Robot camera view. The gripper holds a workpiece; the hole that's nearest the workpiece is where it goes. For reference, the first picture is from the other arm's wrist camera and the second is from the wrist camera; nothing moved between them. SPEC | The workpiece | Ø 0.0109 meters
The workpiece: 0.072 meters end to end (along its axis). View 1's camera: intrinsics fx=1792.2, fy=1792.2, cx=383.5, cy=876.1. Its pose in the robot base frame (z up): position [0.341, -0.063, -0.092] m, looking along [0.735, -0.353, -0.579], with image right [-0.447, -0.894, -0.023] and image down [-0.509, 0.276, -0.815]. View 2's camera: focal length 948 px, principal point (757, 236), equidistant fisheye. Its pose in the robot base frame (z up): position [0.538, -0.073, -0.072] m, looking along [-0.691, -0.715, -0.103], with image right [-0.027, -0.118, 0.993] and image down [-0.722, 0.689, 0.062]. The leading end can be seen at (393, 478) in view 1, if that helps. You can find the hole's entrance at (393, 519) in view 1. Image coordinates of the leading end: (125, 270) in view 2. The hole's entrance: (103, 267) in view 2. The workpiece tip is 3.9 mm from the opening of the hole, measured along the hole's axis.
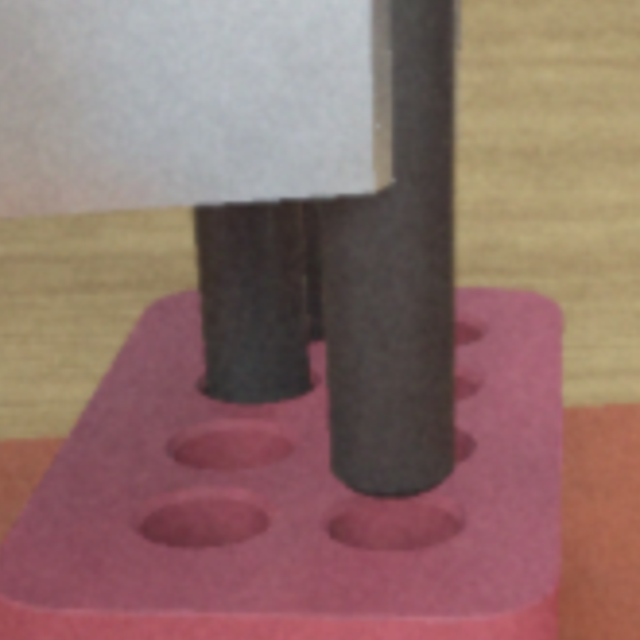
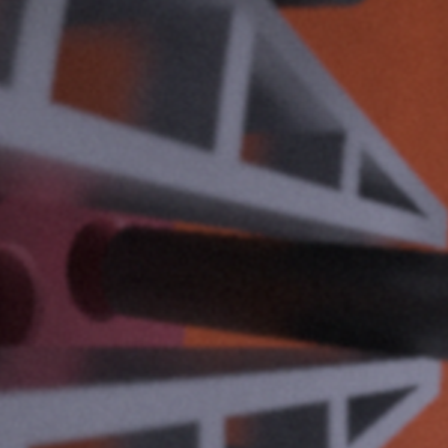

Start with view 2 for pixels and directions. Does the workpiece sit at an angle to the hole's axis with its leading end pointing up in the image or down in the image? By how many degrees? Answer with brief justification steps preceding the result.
Leading end at (125, 270)
30 mm back along its center line: (330, 294)
If it were straight, that would be at (330, 293)
The difference has a component of 1.0 px down in the image
At about 9.73 px/mm, that's 1.0 / 9.73 = 0.1 mm
Its tail end leans asin(0.1 / 30) = 0° that way
=> 0°

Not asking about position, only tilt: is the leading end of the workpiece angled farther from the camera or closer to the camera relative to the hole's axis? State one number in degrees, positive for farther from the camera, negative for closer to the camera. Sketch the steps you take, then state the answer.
If it were straight, the workpiece would be seen about 46° from end-on
It's seen about 46° from end-on
Its tail end leans 46 - 46 = 0°
=> 0
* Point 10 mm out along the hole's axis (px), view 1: (391, 409)
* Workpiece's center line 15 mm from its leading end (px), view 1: (389, 305)
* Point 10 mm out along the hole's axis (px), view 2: (161, 273)
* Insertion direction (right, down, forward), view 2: [-0.99, -0.06, 0.10]
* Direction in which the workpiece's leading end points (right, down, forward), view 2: [-0.99, -0.07, 0.10]
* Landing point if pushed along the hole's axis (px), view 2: (104, 267)
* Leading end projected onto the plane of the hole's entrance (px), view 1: (394, 519)

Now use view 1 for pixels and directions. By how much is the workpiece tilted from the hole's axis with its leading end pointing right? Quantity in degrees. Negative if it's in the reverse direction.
0
